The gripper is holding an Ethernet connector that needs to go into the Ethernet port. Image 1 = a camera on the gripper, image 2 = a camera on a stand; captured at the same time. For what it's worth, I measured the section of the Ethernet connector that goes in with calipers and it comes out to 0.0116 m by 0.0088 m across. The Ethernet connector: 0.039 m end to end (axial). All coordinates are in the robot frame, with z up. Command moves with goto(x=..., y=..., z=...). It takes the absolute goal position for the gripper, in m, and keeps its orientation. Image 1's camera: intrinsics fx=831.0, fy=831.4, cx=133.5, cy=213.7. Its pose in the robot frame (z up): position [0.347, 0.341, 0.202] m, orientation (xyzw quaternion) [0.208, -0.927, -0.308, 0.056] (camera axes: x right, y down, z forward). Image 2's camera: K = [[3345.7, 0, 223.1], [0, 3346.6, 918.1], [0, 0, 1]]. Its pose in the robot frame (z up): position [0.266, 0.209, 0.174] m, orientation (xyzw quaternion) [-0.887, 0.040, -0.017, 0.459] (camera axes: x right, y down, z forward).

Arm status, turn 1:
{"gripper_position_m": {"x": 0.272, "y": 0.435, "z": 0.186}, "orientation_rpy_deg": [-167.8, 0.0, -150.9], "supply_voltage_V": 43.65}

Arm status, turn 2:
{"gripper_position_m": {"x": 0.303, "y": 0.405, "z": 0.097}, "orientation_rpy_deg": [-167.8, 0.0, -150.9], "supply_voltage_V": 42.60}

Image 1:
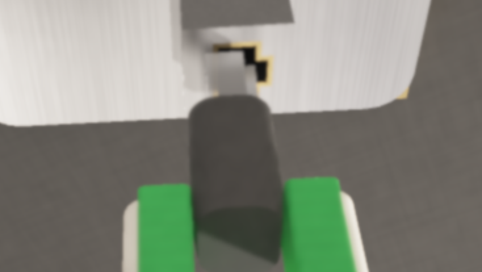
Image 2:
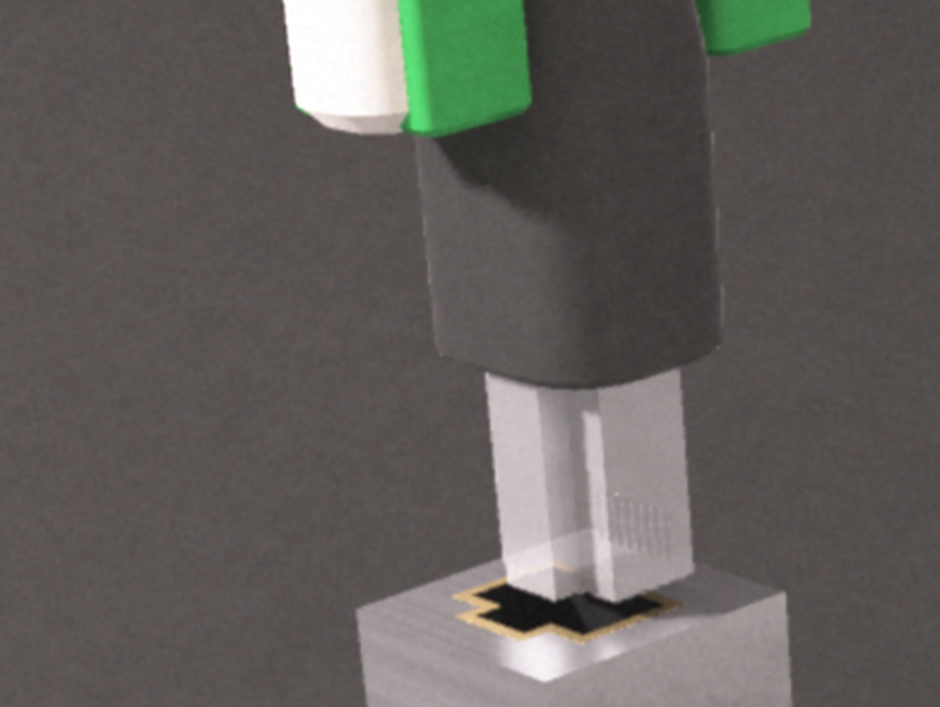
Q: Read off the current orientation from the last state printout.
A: [-167.8, 0.0, -150.9]

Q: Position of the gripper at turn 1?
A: {"x": 0.272, "y": 0.435, "z": 0.186}
